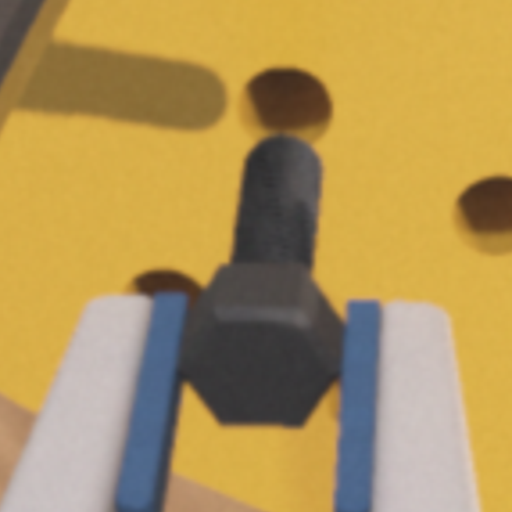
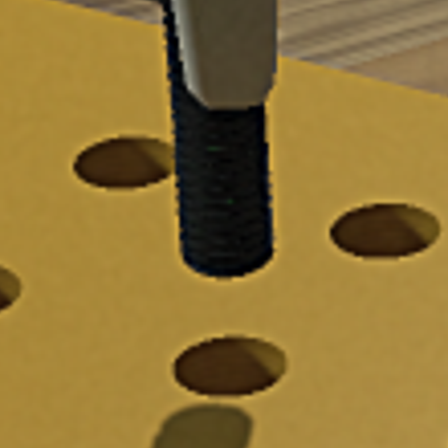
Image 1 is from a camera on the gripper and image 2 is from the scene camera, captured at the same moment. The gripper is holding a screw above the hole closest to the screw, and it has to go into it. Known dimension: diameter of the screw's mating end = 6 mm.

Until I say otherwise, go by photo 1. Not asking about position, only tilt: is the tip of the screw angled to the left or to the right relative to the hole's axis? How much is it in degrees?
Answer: Right, 2°
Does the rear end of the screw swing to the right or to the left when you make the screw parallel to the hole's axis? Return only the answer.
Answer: Right
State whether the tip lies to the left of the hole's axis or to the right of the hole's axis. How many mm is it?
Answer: Right, 0.1 mm
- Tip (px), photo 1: (283, 167)
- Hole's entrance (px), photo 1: (285, 109)
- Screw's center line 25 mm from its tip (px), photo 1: (259, 367)
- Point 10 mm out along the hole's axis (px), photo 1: (281, 176)
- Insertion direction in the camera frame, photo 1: [-0.01, -0.60, 0.80]
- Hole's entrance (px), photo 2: (230, 366)
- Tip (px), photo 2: (228, 254)
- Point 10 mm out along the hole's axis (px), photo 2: (220, 229)
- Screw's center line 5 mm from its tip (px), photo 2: (223, 186)
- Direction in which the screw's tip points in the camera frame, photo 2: [0.06, 0.80, 0.60]
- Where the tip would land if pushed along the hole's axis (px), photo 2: (235, 366)
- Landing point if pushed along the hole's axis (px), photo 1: (286, 113)
